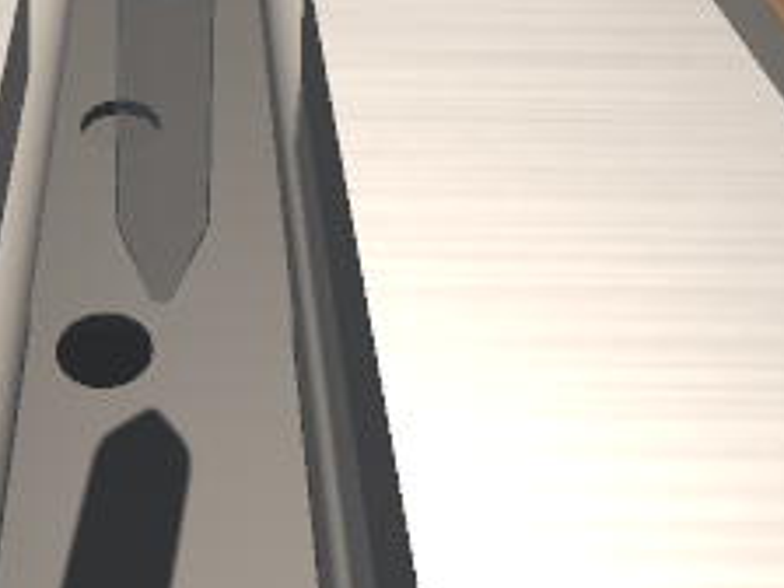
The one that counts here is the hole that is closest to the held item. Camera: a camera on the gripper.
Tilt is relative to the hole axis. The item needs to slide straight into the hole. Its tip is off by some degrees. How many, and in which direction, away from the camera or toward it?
5 degrees, toward the camera.

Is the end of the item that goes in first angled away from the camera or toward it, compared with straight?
toward

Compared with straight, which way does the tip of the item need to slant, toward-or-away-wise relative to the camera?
Away from the camera

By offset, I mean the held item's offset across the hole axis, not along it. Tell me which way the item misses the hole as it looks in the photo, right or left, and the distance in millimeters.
Right, 5 millimeters

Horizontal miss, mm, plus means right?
5 mm

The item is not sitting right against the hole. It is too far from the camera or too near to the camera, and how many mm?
Too near to the camera, by 2 mm.

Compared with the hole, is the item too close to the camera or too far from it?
Too close
